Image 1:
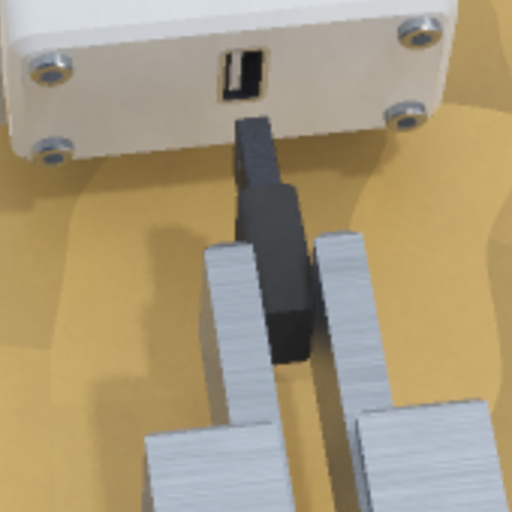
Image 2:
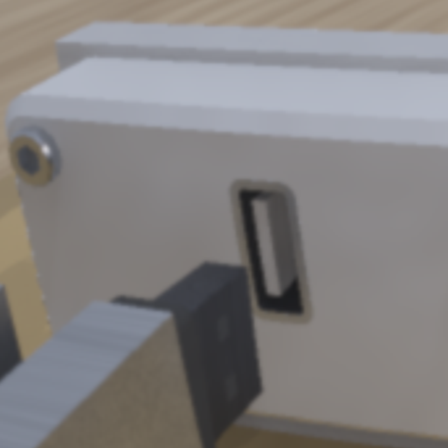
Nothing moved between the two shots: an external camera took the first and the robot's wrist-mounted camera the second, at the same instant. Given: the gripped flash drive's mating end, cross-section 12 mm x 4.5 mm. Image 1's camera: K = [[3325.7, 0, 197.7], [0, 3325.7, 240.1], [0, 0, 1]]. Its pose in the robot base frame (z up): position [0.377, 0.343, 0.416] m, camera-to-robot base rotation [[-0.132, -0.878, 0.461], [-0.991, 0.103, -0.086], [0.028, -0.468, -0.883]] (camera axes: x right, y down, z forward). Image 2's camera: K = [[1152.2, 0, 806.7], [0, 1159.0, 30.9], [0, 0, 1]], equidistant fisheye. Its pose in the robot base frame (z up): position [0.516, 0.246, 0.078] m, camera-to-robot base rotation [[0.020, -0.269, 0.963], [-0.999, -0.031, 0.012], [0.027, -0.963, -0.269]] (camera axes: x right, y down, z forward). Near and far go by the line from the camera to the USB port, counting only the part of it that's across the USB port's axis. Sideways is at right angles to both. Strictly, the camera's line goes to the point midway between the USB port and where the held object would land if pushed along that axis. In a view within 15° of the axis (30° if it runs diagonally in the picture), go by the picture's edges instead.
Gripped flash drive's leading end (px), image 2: [234, 327]
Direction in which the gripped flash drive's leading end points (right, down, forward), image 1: [-0.14, -0.82, 0.55]
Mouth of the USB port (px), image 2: [271, 253]
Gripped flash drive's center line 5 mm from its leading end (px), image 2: [207, 350]
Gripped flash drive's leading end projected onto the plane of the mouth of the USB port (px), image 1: [241, 86]
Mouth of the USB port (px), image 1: [243, 75]
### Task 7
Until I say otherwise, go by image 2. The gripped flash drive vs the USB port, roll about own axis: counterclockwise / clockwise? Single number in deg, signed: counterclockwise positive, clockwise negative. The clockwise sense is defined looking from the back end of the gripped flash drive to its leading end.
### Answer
0
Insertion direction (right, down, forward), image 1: [-0.13, -0.88, 0.46]
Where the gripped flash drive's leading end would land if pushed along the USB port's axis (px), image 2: [275, 281]
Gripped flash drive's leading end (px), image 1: [250, 142]
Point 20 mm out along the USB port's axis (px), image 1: [264, 205]
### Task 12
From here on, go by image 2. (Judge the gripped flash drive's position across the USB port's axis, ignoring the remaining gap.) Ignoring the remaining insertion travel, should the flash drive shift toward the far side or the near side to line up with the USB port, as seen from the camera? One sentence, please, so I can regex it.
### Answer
It should shift toward the near side.
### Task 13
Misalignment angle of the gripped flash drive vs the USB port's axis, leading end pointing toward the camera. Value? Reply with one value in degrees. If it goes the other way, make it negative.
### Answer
-5
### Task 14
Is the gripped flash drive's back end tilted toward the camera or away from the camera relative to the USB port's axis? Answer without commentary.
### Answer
Toward
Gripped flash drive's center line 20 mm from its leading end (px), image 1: [273, 265]
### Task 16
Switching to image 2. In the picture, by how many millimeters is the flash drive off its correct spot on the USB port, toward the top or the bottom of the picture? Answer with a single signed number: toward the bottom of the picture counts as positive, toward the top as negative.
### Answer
+2 mm
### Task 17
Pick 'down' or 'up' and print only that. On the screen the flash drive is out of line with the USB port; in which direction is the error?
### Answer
down
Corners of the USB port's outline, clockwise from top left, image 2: [237, 187], [285, 192], [305, 316], [258, 310]
